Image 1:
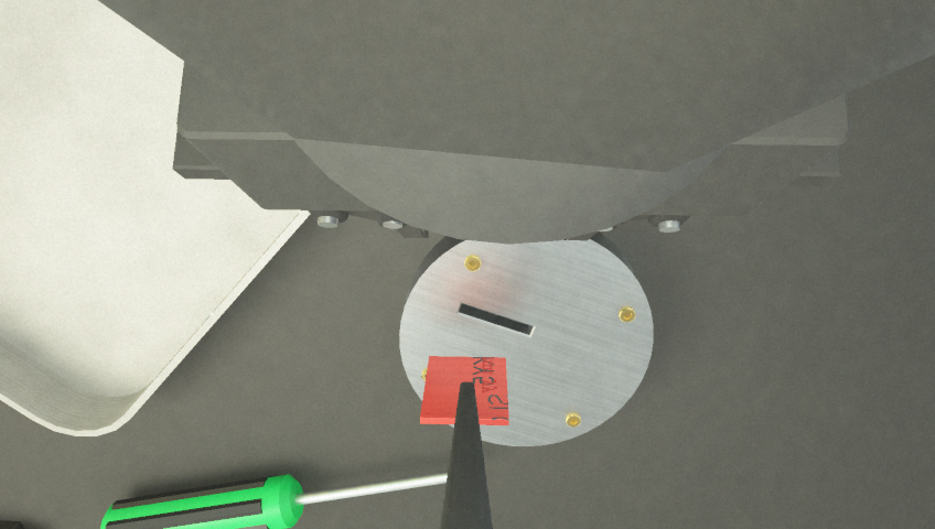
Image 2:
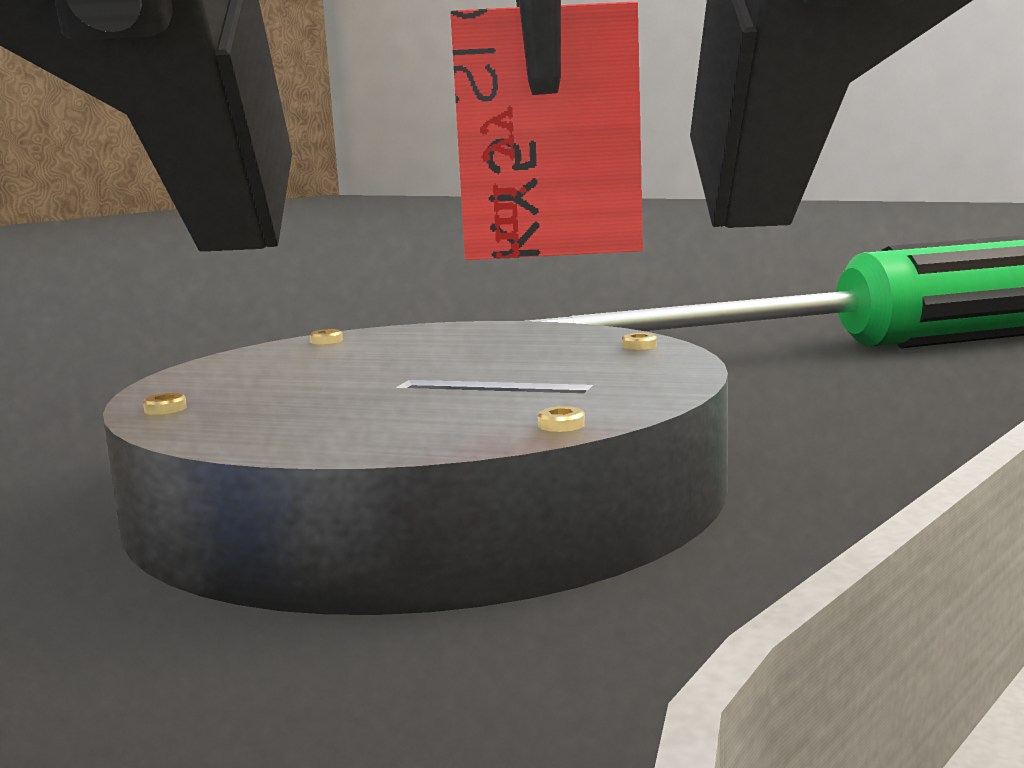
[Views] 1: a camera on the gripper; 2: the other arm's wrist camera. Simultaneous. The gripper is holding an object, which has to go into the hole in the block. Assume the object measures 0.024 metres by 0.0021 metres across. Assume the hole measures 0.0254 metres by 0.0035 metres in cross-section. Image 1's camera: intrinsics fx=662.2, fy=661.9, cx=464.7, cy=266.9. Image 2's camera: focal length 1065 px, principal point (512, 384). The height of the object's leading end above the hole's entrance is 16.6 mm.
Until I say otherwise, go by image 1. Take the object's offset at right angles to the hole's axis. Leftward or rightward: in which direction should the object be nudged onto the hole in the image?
Rightward
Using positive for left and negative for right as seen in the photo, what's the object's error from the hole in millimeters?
+9.2 mm
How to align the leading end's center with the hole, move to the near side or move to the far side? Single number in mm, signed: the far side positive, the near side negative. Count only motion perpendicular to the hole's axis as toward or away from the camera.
-5.1
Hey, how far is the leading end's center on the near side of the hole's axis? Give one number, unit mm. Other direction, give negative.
-5.1
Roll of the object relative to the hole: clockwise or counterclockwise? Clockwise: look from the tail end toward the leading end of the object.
Counterclockwise
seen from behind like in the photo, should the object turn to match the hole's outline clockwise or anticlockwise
clockwise
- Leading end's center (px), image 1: (467, 359)
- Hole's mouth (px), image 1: (496, 320)
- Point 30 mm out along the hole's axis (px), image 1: (497, 369)
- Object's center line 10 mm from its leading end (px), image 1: (466, 376)
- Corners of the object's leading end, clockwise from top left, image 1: (429, 355), (505, 357), (505, 362), (429, 361)
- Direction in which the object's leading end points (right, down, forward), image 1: [0.03, -0.40, 0.92]
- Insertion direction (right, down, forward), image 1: [0.03, -0.40, 0.92]
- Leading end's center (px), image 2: (553, 255)
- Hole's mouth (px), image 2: (492, 386)
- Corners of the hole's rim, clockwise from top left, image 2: (401, 386), (411, 380), (587, 385), (581, 392)
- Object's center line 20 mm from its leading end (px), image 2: (547, 102)
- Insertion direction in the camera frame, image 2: [0.05, 0.97, 0.23]
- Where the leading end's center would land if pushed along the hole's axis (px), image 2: (558, 374)
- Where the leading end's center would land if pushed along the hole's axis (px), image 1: (468, 333)
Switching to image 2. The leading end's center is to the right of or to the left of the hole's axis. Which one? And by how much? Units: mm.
Right, 9.0 mm
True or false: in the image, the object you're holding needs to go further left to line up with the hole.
True
